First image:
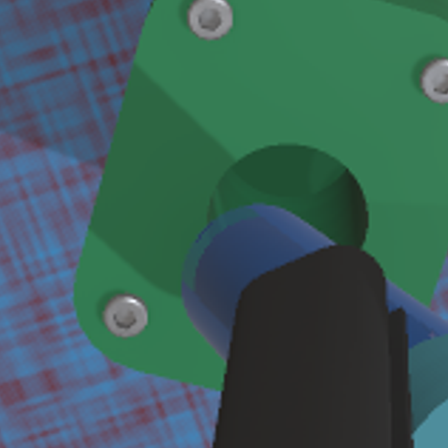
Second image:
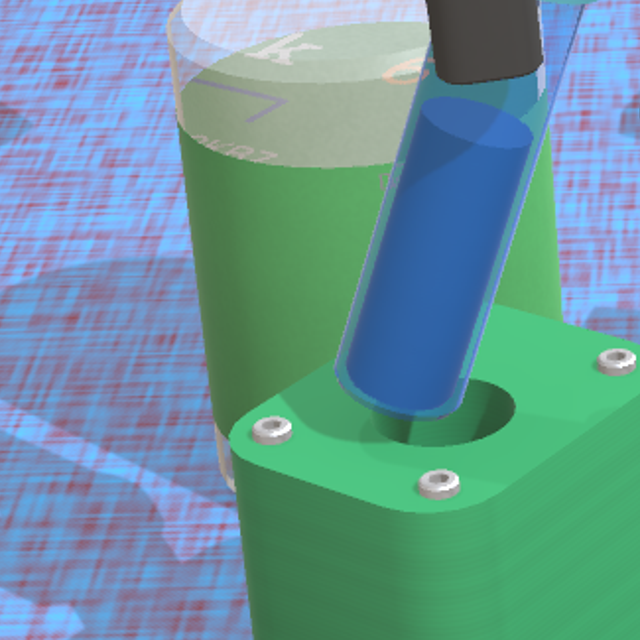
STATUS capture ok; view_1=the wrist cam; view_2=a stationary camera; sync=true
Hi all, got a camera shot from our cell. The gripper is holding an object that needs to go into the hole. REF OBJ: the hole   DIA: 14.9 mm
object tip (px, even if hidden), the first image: (250, 275)
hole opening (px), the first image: (288, 220)
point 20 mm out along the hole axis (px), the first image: (286, 317)
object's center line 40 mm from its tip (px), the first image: (415, 423)
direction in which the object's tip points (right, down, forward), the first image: [-0.36, -0.08, 0.93]
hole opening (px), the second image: (442, 411)
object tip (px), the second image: (395, 391)
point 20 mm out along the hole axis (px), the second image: (427, 235)
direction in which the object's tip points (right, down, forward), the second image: [-0.26, 0.88, 0.40]
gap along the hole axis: 3.8 mm
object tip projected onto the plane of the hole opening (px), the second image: (398, 424)
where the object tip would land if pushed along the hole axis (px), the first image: (251, 258)
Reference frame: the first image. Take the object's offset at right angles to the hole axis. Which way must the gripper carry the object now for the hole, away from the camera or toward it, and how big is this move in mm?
Toward the camera, 3.9 mm.
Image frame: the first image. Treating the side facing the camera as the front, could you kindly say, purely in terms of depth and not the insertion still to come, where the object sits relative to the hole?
Behind it
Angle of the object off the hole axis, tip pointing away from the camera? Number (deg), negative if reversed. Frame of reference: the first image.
10
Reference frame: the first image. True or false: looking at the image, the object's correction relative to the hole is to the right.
True
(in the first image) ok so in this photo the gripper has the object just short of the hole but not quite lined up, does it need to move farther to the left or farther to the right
farther to the right
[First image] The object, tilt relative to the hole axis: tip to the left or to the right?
left
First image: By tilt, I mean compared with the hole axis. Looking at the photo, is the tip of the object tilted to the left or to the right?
To the left.
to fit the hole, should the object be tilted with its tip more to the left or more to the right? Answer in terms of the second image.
right
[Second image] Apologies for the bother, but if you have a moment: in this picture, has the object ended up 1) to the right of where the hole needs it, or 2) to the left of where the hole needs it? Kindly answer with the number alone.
2
